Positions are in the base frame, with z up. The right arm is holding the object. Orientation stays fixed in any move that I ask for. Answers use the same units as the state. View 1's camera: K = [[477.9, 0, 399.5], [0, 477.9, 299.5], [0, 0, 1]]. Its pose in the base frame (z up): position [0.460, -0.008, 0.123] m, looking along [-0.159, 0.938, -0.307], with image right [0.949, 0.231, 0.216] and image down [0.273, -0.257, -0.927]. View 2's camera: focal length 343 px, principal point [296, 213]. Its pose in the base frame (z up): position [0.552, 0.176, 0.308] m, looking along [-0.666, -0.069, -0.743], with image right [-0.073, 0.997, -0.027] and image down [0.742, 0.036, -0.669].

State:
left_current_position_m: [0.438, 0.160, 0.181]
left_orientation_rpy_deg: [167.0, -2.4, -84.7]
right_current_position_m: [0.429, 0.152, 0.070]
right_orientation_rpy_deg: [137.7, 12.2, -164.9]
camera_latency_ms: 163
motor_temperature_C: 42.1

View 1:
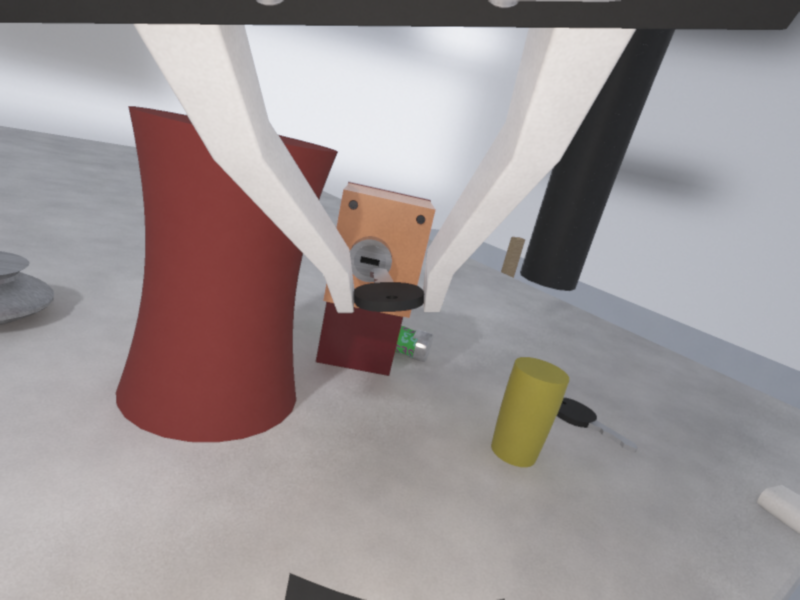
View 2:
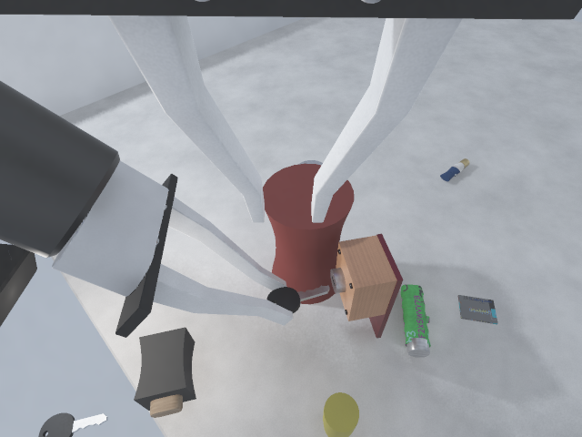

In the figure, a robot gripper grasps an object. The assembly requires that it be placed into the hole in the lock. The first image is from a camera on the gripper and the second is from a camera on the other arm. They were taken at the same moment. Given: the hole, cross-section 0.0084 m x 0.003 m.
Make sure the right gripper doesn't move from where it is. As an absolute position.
[0.429, 0.152, 0.070]
